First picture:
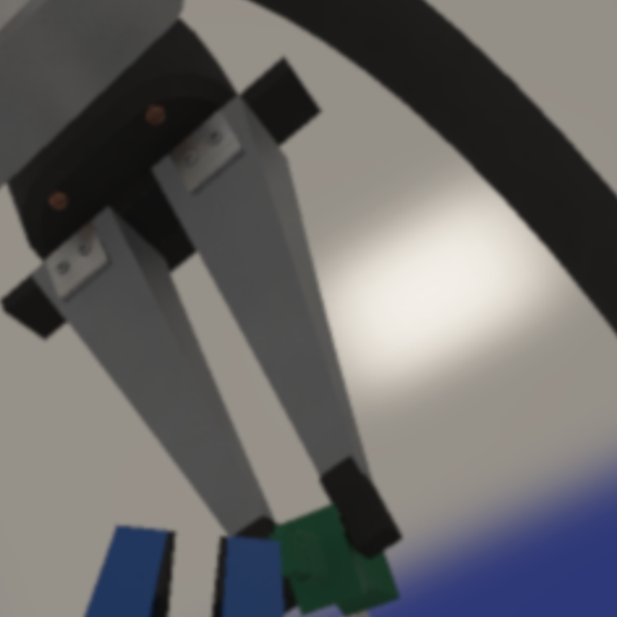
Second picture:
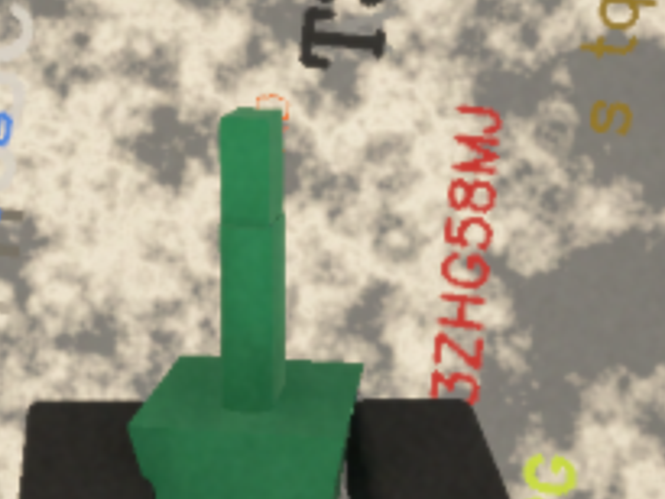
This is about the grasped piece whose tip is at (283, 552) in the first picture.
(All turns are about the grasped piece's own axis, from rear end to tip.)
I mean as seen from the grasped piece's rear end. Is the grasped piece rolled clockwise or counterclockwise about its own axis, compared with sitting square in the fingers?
counterclockwise

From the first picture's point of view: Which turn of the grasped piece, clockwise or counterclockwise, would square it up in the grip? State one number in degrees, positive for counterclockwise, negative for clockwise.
12.5
